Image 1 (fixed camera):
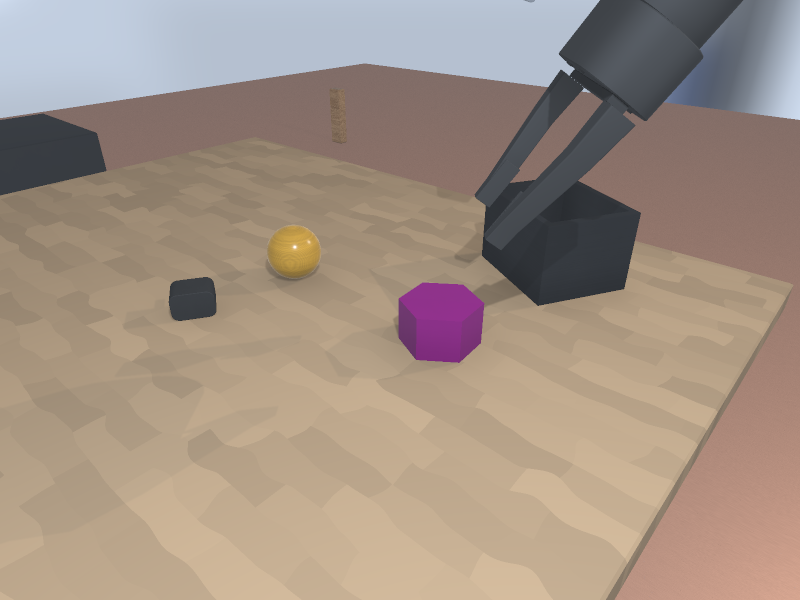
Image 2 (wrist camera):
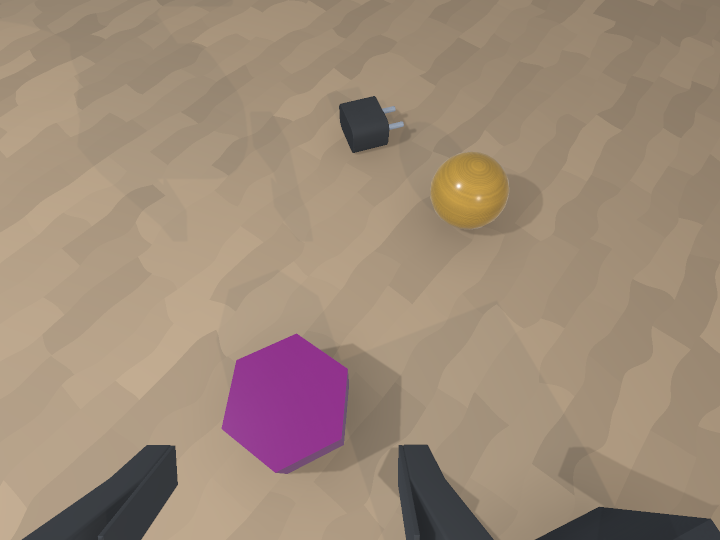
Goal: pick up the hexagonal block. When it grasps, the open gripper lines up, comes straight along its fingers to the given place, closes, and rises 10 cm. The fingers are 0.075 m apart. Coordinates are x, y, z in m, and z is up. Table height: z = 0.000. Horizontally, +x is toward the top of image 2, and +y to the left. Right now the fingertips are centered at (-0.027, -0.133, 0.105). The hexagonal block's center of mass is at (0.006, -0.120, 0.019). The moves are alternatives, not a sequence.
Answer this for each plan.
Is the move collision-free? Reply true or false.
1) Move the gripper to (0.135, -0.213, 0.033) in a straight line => false
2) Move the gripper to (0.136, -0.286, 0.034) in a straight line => false
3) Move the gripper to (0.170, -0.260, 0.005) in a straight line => false
